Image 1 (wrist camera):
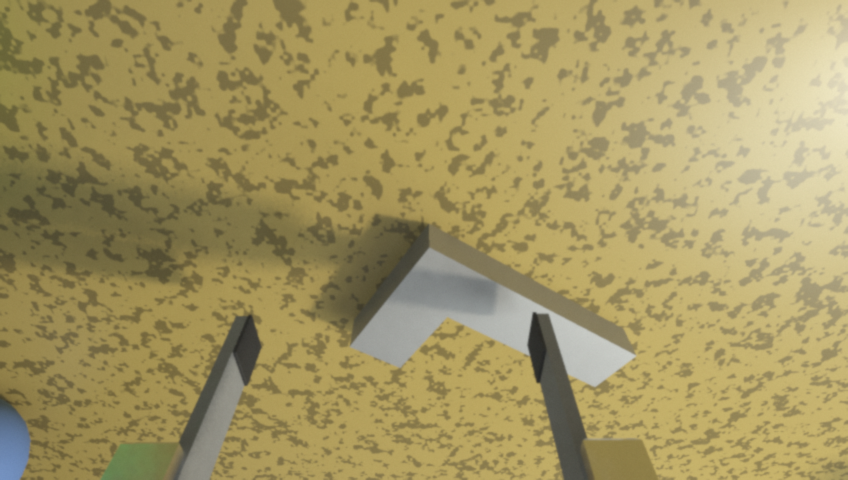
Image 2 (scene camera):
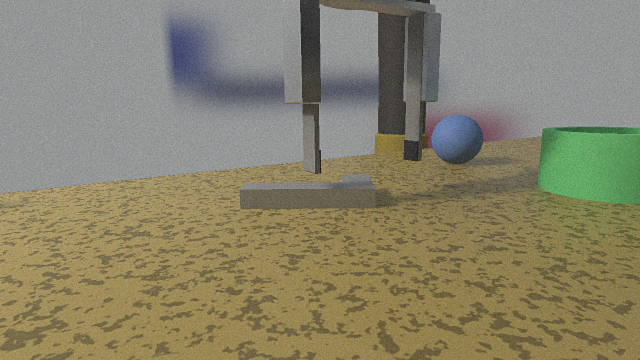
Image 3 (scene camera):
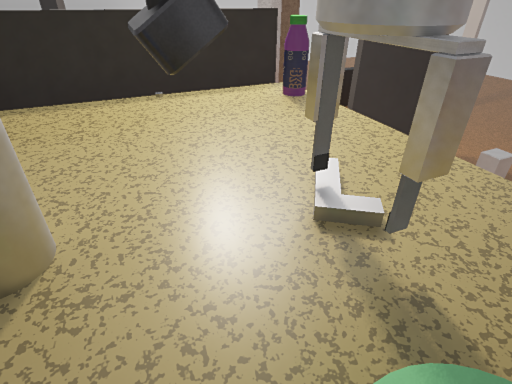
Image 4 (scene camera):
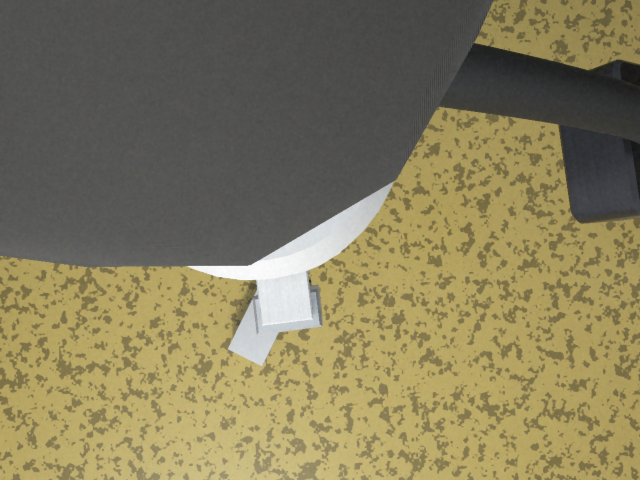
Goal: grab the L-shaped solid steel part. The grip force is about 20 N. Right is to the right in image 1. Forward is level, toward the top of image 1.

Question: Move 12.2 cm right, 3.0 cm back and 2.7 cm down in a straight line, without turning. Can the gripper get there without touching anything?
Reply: No
